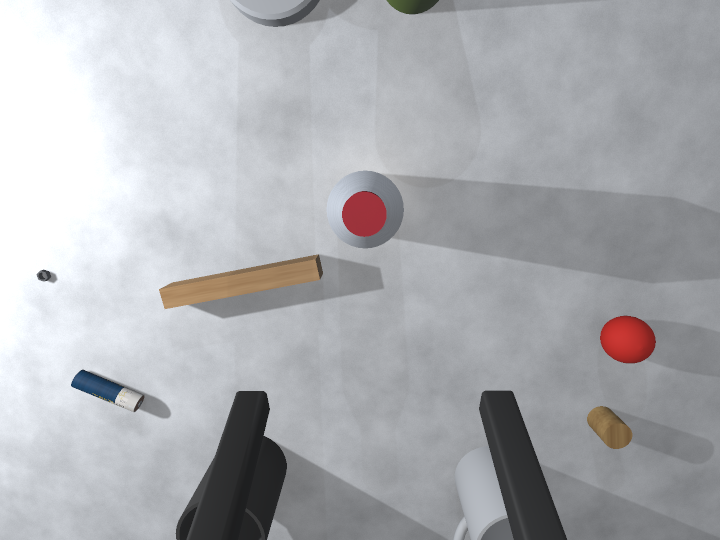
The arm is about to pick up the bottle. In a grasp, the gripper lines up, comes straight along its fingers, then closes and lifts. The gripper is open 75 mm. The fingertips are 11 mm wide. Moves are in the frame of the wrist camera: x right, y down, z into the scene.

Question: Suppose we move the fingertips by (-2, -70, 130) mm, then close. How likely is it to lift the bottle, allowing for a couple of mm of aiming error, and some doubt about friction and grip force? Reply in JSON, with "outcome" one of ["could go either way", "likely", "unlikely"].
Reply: {"outcome": "unlikely"}

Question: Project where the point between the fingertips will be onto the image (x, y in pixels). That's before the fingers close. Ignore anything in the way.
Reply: (364, 234)

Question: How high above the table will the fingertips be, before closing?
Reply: 114 mm

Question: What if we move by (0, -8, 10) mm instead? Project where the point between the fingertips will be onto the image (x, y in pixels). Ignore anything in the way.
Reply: (372, 369)

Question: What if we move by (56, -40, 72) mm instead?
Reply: (475, 281)

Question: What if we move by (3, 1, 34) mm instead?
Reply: (377, 377)

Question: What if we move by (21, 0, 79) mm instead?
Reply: (407, 355)
